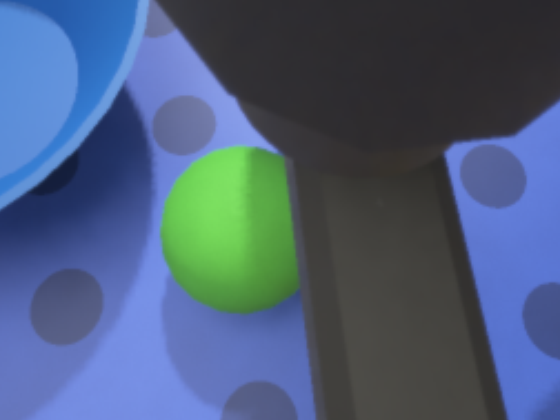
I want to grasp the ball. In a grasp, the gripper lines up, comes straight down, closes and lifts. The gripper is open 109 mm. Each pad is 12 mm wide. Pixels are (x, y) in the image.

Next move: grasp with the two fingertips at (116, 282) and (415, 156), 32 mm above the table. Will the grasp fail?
No.
